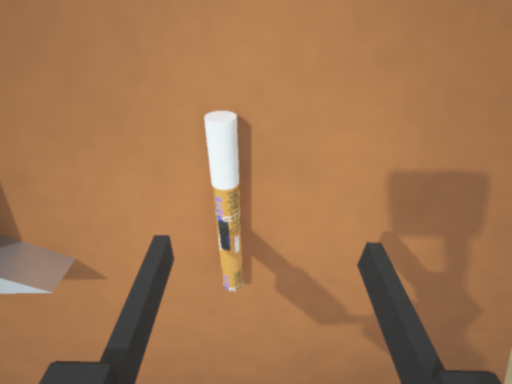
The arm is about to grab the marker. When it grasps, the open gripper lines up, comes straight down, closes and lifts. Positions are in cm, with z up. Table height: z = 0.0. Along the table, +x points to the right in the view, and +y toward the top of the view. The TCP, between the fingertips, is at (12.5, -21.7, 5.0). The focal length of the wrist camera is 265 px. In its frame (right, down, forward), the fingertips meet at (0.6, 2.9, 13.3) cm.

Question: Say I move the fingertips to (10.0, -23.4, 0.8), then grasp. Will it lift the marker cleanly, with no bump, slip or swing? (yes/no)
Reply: yes
